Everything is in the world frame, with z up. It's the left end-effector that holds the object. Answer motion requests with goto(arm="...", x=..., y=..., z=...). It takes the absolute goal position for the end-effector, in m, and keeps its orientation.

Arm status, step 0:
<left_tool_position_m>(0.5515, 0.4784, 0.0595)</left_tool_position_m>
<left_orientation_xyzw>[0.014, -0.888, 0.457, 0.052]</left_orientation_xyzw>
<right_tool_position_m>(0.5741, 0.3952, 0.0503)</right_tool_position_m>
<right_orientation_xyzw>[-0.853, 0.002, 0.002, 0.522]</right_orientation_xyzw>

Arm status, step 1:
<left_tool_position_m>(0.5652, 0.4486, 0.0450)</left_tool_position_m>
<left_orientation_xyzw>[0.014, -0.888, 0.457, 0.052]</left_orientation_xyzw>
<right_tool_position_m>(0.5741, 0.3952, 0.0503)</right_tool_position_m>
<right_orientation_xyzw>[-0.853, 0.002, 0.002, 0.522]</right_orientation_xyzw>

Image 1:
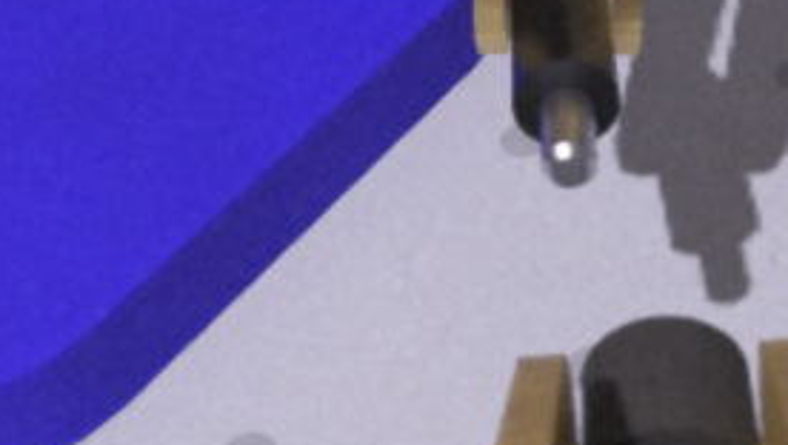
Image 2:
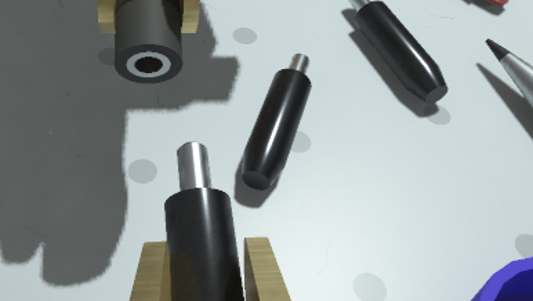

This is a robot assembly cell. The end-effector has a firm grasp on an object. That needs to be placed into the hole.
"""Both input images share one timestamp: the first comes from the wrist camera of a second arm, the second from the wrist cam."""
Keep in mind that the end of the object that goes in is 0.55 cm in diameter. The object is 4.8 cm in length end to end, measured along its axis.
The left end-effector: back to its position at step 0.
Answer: goto(arm="left", x=0.5515, y=0.4784, z=0.0595)
